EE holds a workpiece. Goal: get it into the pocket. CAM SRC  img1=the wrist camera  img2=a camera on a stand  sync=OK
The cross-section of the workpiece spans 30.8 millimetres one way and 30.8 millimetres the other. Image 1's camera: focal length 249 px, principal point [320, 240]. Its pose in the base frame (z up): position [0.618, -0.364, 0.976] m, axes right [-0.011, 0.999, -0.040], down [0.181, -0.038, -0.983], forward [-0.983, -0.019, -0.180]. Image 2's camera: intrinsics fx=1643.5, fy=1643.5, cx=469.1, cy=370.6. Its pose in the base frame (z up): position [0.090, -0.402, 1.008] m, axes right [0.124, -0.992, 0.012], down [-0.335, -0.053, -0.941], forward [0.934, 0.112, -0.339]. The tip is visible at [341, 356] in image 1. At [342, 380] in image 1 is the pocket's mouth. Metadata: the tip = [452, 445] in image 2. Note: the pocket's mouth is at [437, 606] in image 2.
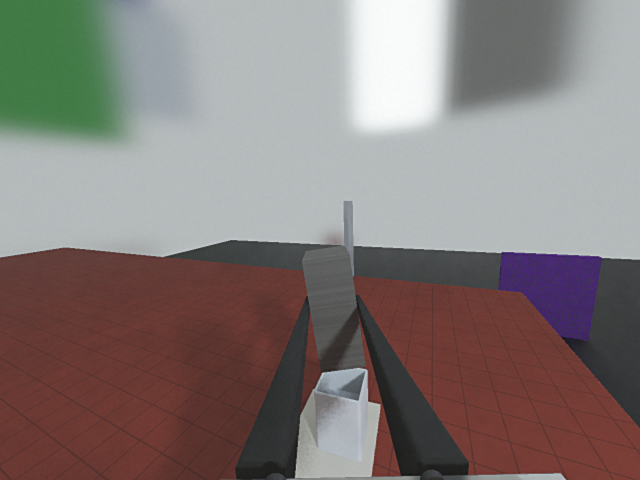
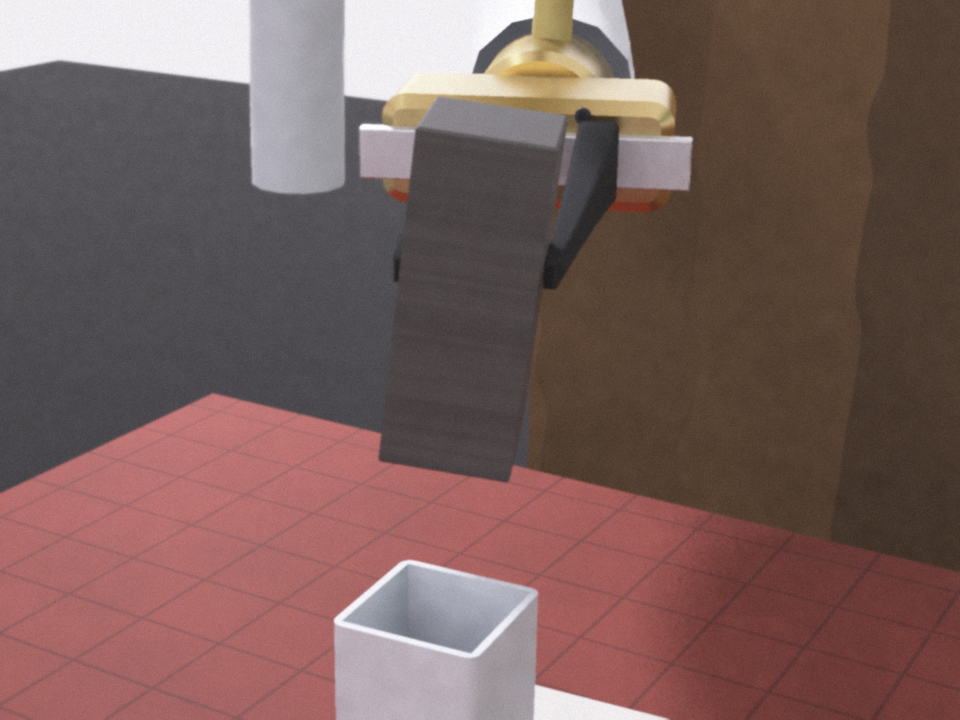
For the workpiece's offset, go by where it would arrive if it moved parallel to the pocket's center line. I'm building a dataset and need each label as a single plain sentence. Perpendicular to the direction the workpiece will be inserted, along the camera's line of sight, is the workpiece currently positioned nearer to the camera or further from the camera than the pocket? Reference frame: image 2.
It is positioned further from the camera.

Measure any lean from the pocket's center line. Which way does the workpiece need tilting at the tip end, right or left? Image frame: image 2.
Right

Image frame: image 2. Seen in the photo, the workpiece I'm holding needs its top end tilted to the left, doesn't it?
Yes

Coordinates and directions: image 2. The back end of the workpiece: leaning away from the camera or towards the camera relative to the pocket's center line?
Towards

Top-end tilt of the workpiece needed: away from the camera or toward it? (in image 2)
The top end needs tilting 3.2° away from the camera.

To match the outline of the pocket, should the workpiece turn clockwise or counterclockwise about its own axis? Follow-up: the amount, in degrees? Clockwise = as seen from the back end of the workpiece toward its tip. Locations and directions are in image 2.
18.6° clockwise

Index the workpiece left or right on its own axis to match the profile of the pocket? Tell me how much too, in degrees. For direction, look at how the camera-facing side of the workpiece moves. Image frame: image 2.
18.6° left

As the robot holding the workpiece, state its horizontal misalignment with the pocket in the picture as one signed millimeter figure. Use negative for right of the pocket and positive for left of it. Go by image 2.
-3 mm

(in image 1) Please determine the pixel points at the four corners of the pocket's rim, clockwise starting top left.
[328, 363], [365, 370], [358, 400], [316, 390]

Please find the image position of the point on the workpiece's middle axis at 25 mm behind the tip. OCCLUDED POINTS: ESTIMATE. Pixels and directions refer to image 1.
[336, 325]

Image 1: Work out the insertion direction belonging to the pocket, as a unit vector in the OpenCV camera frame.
[0.04, 0.98, 0.18]

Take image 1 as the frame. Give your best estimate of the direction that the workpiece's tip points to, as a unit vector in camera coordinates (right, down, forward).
[0.16, 0.98, 0.14]

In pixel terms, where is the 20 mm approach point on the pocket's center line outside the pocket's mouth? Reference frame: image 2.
[438, 529]

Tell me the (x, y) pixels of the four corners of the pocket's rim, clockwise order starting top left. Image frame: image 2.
[340, 621], [408, 563], [531, 591], [471, 654]

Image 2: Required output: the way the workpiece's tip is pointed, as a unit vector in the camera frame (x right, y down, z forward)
[-0.12, 0.91, 0.39]

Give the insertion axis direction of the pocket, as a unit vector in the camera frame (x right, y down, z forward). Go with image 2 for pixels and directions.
[-0.01, 0.94, 0.34]

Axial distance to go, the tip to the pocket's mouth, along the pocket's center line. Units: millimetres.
34 mm

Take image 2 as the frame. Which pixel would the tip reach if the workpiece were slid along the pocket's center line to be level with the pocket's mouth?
[450, 573]

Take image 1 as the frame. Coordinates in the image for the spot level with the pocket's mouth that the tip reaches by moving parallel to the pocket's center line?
[342, 397]

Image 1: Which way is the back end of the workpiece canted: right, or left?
It's canted left.
